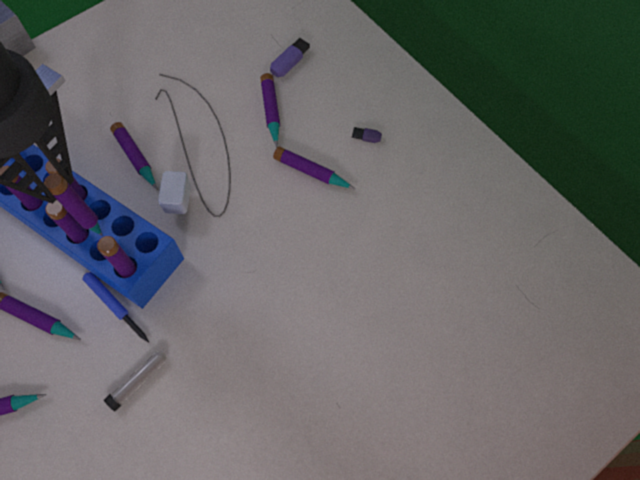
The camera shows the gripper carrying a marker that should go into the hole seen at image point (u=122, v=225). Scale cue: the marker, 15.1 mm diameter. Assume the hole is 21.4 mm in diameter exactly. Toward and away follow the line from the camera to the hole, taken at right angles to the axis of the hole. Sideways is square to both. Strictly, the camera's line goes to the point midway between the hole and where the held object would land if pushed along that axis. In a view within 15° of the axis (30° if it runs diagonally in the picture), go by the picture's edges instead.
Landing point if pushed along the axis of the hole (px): (102, 236)
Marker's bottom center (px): (102, 235)
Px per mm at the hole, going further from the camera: 1.0
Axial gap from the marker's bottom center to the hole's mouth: 1.8 mm

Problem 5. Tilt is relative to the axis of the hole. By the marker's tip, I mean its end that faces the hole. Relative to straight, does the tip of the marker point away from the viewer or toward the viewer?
toward

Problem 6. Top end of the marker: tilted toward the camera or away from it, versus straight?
Away

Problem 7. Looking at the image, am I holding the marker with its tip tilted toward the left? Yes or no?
No

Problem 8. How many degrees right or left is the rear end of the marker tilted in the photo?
2° left.
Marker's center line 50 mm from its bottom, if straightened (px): (82, 210)
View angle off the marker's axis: 35°
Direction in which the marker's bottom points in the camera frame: [0.08, 0.43, 0.90]
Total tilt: 5°
